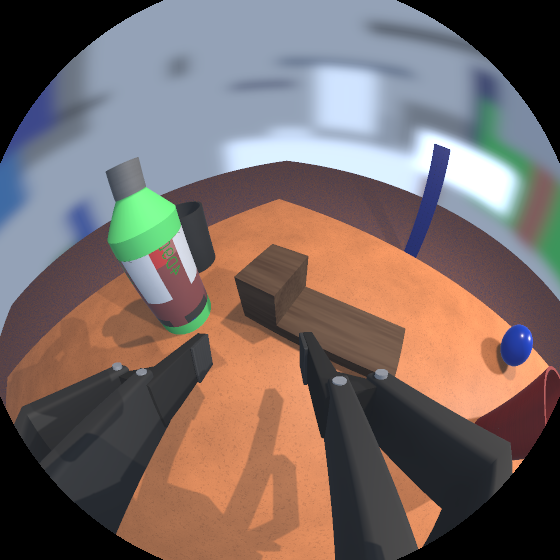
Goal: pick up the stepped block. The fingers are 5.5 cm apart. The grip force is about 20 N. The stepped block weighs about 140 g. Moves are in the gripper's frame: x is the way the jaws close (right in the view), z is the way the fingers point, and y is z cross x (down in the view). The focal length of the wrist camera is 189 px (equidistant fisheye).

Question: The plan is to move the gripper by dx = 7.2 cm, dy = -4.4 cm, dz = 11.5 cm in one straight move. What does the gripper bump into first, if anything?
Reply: The stepped block

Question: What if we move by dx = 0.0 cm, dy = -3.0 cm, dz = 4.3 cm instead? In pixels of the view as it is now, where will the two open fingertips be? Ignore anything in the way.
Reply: (224, 293) and (292, 290)

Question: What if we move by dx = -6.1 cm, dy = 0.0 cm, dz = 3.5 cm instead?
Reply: (162, 328) and (217, 331)

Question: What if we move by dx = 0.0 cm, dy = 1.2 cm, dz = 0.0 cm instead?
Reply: (213, 365) and (299, 366)
